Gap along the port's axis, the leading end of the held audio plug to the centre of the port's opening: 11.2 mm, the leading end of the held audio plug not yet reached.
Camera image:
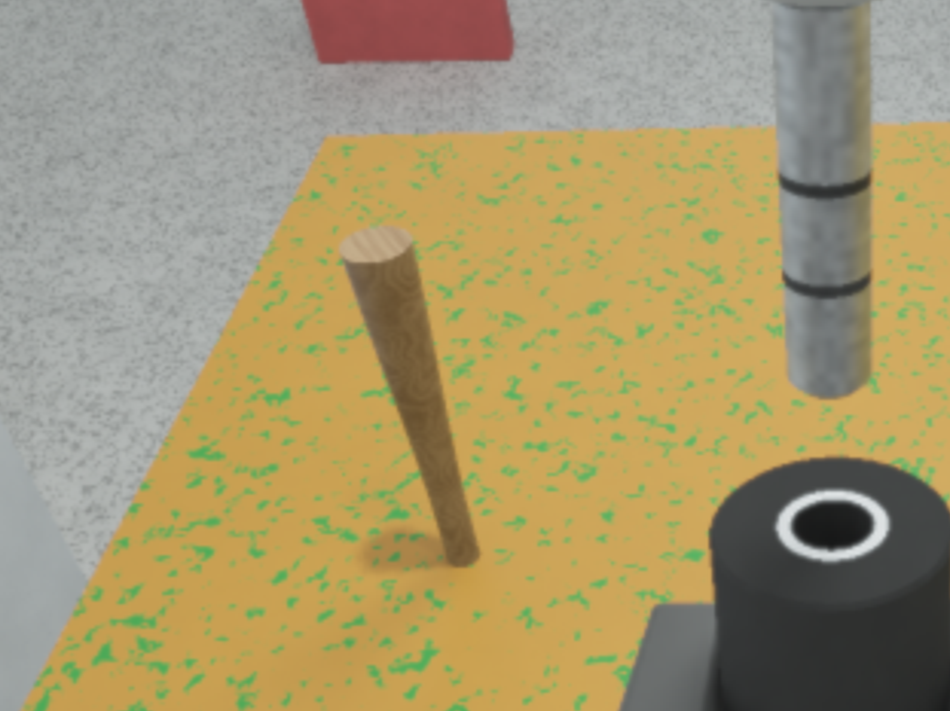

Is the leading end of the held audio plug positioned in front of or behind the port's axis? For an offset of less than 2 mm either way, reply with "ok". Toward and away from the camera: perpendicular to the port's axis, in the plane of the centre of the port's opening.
behind
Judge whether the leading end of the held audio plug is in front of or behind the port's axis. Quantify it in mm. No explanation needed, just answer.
behind, 3 mm
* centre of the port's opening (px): (833, 524)
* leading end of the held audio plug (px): (829, 383)
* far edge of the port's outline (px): (832, 498)
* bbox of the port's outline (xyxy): [790, 499, 875, 552]
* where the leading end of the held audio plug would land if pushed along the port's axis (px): (832, 502)
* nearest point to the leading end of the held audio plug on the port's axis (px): (829, 404)
